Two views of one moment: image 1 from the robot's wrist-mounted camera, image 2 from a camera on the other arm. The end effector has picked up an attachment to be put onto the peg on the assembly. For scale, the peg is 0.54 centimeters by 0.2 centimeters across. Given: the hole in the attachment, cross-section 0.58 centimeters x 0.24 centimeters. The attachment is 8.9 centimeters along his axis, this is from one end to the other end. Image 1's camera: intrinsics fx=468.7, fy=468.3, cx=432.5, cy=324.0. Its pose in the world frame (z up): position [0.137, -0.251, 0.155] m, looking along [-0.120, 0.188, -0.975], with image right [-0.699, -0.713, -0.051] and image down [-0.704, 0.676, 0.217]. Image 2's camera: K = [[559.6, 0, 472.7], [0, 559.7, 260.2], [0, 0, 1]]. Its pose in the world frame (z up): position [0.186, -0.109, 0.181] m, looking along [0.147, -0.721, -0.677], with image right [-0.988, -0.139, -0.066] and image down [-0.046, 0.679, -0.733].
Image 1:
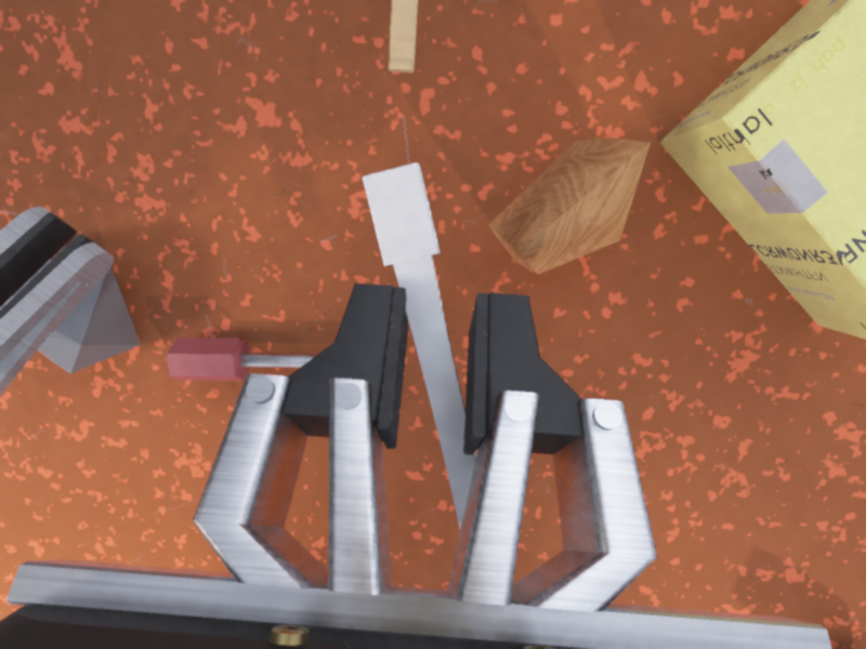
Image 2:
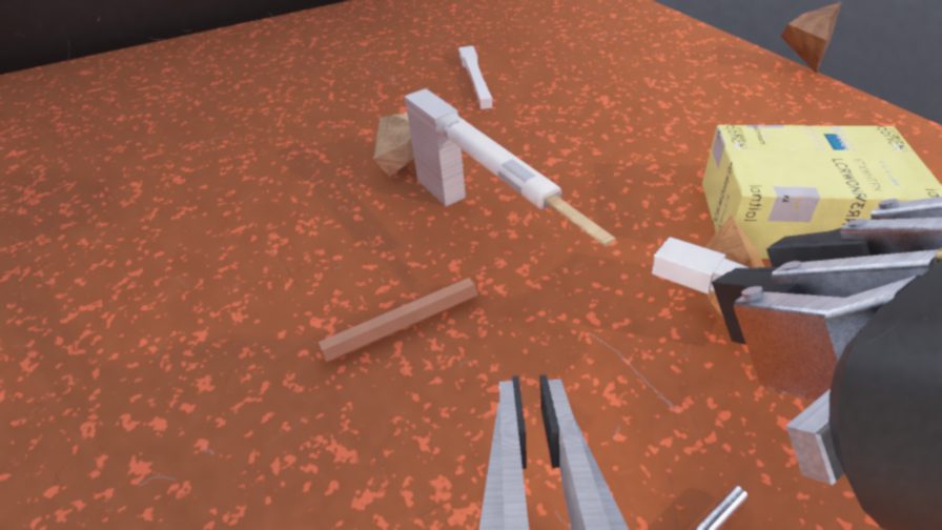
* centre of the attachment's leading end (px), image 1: (392, 172)
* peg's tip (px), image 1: (401, 70)
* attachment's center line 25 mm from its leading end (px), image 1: (421, 292)
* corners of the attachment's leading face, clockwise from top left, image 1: (361, 176), (418, 161), (420, 169), (368, 183)
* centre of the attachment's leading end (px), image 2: (660, 255)
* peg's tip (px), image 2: (610, 242)
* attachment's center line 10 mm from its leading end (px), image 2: (691, 265)
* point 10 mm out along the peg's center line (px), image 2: (630, 257)
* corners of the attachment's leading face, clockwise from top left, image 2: (669, 236), (667, 255), (651, 274), (654, 255)
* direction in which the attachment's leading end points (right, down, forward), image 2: [-0.77, -0.33, 0.55]
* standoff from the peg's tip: 21.5 mm
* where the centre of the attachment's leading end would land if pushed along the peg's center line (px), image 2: (613, 222)
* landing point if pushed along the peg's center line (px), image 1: (397, 56)

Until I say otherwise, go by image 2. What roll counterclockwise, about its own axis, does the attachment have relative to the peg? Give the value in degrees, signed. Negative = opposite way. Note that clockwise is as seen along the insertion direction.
-1

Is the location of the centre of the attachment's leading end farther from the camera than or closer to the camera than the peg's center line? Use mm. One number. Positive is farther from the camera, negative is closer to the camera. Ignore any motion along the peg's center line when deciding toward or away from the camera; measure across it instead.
-6.3

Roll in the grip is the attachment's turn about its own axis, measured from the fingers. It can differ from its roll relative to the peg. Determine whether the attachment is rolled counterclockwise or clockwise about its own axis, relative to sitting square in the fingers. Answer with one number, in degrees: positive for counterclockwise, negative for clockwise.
1

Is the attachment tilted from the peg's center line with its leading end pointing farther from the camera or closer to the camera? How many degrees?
8° closer

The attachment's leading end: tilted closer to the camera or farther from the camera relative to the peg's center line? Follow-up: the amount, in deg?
8° closer

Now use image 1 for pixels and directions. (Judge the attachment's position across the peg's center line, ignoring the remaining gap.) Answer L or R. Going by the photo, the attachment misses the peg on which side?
L
